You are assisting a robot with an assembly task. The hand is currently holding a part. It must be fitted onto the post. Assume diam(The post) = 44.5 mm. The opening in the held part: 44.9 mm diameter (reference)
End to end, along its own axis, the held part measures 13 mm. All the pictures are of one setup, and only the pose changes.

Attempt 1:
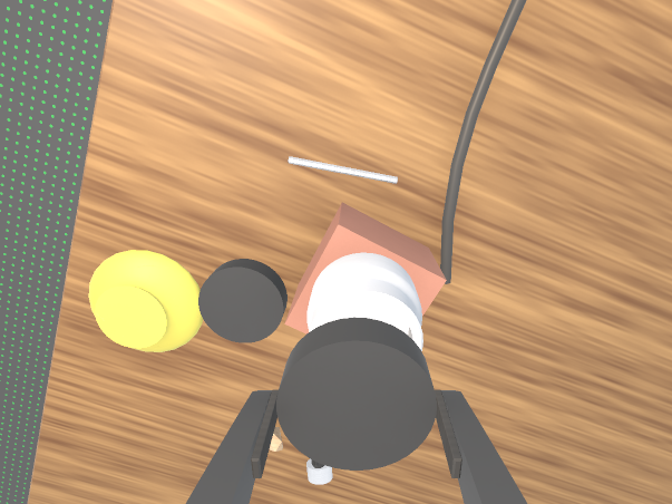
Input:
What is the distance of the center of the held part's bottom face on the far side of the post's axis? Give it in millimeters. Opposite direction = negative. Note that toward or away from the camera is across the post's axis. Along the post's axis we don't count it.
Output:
0.7
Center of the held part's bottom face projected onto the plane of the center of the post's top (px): [356, 346]

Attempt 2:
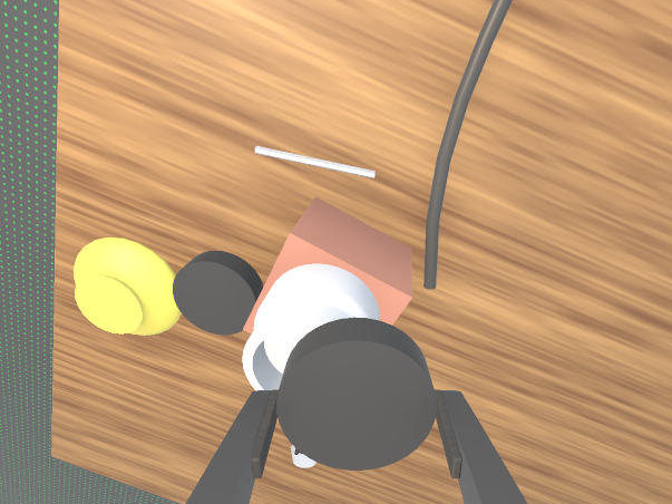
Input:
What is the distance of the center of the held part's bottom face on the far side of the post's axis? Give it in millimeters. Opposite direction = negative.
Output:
-7.1
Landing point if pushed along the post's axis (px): [358, 372]

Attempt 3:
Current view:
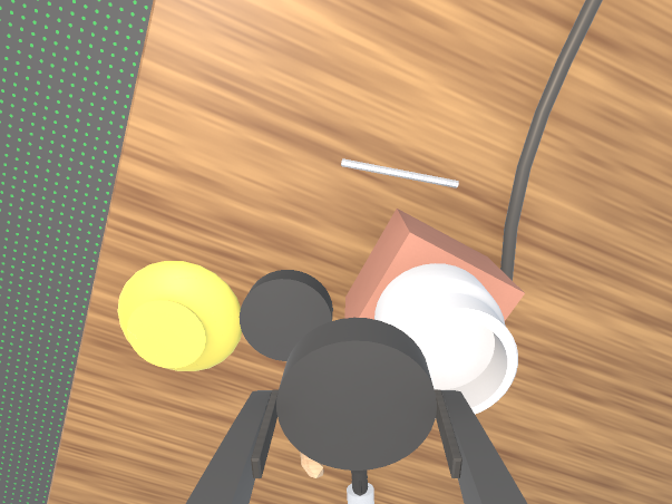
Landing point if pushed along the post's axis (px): [356, 375]

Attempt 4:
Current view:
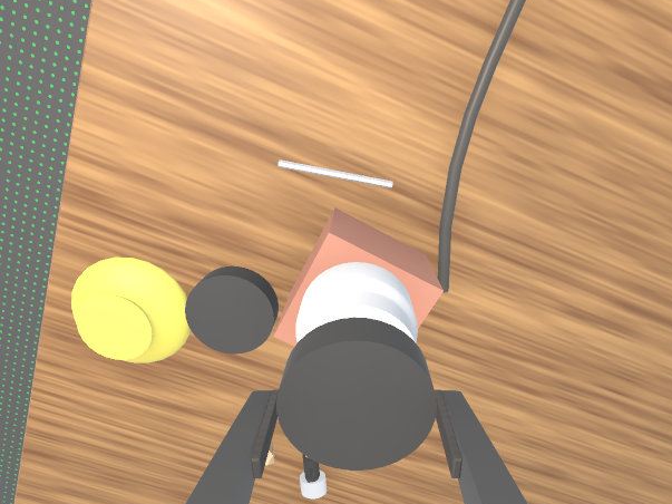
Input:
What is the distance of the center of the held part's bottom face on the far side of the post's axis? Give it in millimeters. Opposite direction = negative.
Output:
0.0
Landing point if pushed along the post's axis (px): [356, 362]

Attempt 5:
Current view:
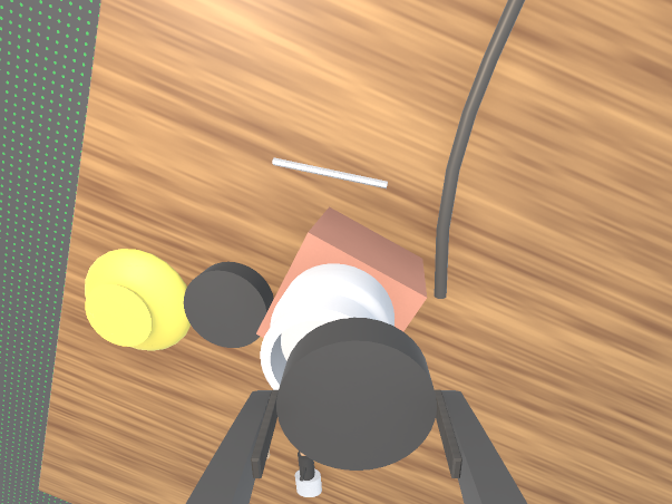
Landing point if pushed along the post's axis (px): [358, 370]

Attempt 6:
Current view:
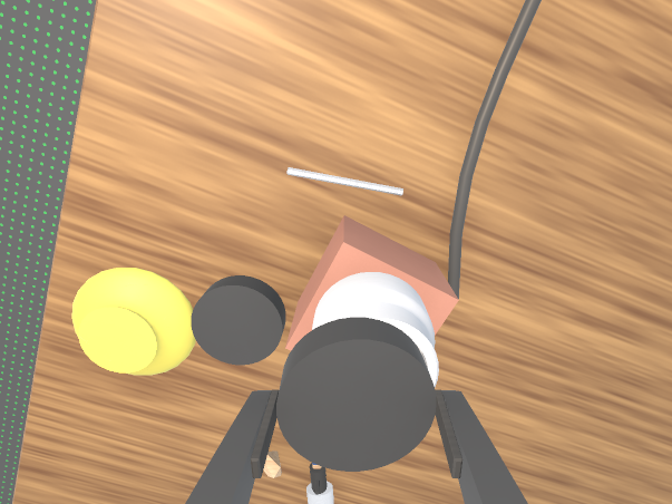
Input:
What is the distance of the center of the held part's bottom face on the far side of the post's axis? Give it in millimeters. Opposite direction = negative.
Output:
-2.9
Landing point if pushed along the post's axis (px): [354, 369]

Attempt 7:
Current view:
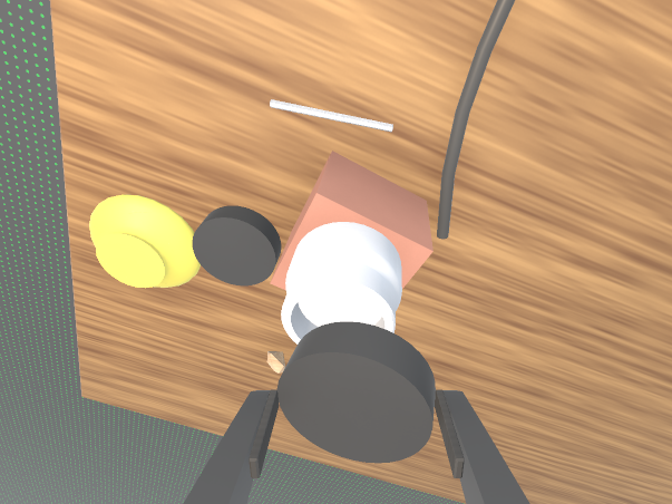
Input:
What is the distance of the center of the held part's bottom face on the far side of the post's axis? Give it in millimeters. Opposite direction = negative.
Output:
-2.0
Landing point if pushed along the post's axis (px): [366, 324]

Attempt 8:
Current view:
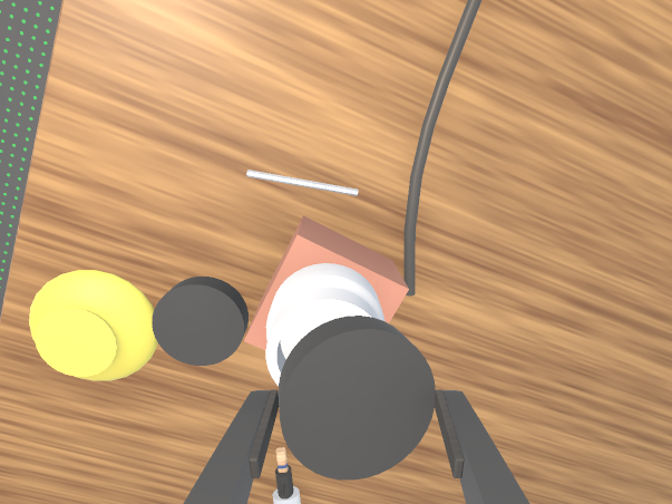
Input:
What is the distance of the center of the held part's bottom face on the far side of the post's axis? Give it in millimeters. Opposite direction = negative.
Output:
2.6
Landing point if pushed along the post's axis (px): [348, 360]
